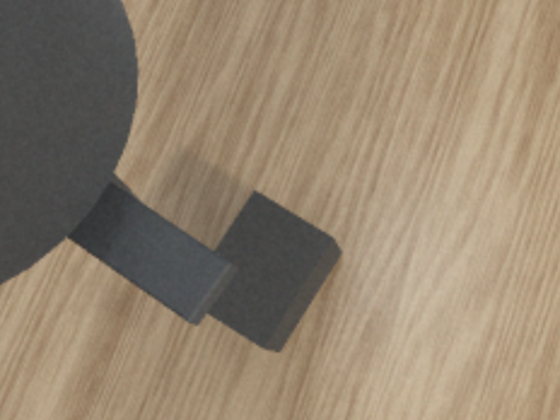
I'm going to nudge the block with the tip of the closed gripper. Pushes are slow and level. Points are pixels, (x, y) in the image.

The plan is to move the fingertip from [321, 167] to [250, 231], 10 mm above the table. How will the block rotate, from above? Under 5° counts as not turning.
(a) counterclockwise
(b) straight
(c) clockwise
a
